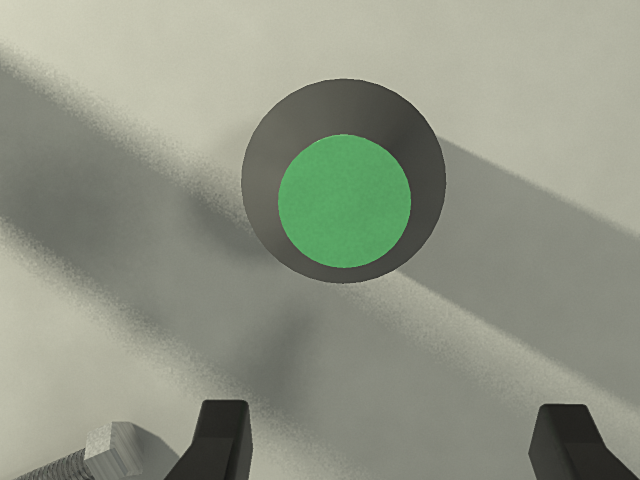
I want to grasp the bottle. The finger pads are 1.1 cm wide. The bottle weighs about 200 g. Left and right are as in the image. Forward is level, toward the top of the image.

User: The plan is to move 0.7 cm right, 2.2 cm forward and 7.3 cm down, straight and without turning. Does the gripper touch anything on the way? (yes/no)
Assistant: yes
